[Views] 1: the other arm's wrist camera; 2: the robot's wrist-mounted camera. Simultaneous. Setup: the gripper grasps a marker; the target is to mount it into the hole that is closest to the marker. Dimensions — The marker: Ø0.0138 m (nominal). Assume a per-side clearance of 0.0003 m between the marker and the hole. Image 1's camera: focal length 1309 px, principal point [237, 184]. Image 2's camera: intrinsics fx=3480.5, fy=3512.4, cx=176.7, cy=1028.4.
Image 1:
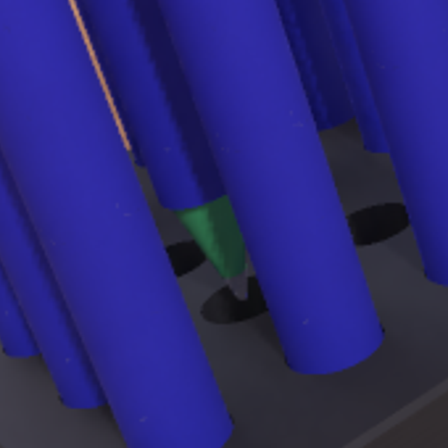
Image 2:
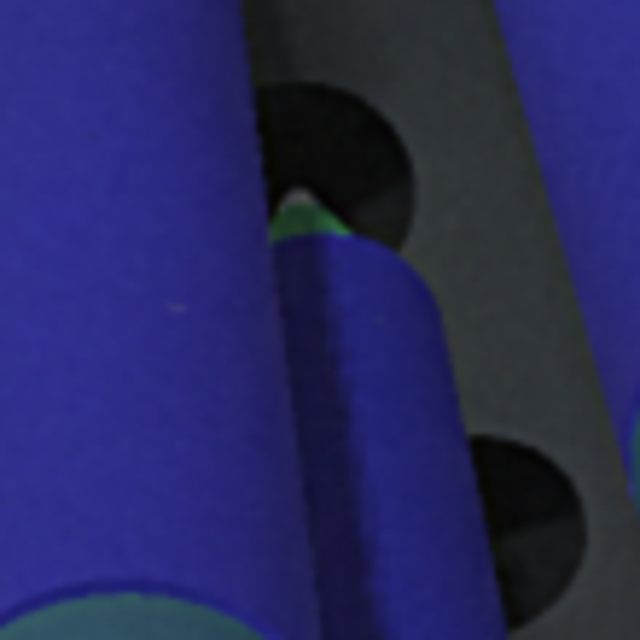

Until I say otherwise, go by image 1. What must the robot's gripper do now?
It's lined up and straight, so guide it straight in.
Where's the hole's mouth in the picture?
[244, 298]
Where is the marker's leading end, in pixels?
[242, 298]
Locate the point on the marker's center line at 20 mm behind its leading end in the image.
[201, 184]
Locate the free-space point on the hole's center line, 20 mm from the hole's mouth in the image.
[203, 184]
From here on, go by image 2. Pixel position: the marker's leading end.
[297, 201]
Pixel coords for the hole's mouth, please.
[293, 200]
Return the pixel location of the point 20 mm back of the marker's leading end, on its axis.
[319, 356]
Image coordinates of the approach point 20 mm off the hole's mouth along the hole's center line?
[315, 355]
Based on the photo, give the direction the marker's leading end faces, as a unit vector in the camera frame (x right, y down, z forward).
[-0.03, -0.60, 0.80]
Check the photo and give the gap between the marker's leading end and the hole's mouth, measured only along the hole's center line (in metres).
0.0002 m
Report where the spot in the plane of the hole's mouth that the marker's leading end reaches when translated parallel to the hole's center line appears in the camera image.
[297, 200]
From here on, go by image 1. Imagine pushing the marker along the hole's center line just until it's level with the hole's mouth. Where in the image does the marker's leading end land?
[243, 298]
